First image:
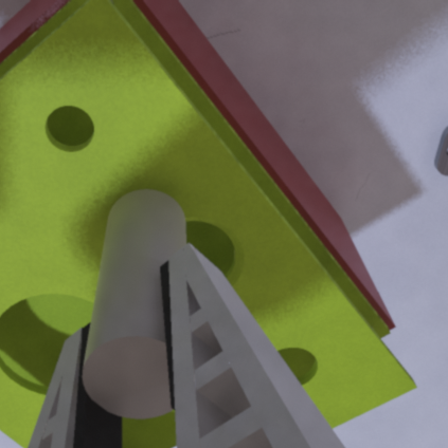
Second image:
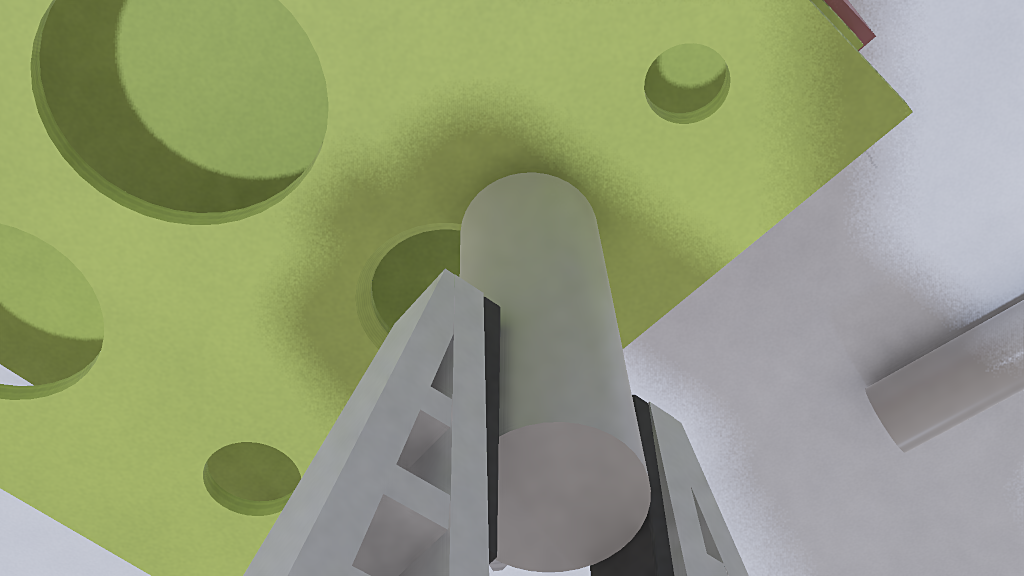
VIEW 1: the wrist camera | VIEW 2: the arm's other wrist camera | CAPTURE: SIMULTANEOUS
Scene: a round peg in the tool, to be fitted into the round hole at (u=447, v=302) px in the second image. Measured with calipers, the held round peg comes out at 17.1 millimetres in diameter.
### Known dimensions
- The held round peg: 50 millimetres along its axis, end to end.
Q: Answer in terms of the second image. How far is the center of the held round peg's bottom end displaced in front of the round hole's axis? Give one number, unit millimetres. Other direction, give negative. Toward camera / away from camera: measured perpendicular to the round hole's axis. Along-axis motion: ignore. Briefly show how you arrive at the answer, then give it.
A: The second image: tip at [529, 235], round hole at [447, 302]
The first image: tip at [146, 224], round hole at [192, 262]
Let g be the gap along the axis, d the offset away from the second image's camera, and s the offset to the right in the second image
s ≈ 10.4 mm
In the second image it looks -9.0 mm out along the axis: 0.55 g + 0.84 d - 0.05 s = -9.0
In the first image it looks -9.0 mm across the axis (right is positive): 0.96 d + 0.28 s = -9.0
Solving: g = 3.5 mm, d = -12.4 mm
So: 12.4
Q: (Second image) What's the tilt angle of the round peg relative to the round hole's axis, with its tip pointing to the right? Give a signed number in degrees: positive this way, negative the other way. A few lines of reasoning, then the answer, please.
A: Tip at [529, 235]
30 mm back along its center line: [541, 371]
If it were straight, that would be at [536, 380]
The difference has a component of 4.7 px to the right
At about 9.73 px/mm, that's 4.7 / 9.73 = 0.5 mm
Its tail end leans asin(0.5 / 30) = 1° that way, so its tip points to the left
So: -1
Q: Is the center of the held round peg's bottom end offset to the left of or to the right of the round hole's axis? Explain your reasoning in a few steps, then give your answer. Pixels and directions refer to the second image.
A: Tip at [529, 235], round hole at [447, 302]
Gap along the axis ≈ 3.3 mm
Pushed straight in, it lands at [528, 222]
Its miss has a component of 80.6 px to the right
Scale that way ≈ 7.71 px/mm
Offset = 80.6 / 7.71 = 10.5 mm
So: right
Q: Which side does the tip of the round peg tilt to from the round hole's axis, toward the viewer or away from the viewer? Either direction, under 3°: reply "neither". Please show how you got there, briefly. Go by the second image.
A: If it were straight, the round peg would be seen about 30° from end-on
It's seen about 28° from end-on
Its tail end leans 30 - 28 = 2° toward the viewer, so its tip points away from the viewer
So: neither
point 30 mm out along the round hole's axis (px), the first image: [201, 346]
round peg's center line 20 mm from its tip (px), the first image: [143, 274]
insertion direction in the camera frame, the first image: [0.03, -0.55, 0.84]
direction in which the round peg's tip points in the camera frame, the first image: [0.06, -0.53, 0.85]
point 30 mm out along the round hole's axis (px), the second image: [438, 450]
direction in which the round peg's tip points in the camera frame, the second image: [-0.03, -0.51, 0.86]
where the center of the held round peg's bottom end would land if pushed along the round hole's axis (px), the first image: [146, 216]
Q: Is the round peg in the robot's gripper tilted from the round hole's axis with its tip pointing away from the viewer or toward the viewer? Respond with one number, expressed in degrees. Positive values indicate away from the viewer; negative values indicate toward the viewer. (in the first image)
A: 1
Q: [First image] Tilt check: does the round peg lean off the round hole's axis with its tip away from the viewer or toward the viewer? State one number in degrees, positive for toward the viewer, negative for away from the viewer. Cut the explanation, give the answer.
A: -1
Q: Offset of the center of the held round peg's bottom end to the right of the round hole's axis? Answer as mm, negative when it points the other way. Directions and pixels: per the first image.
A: -9.7
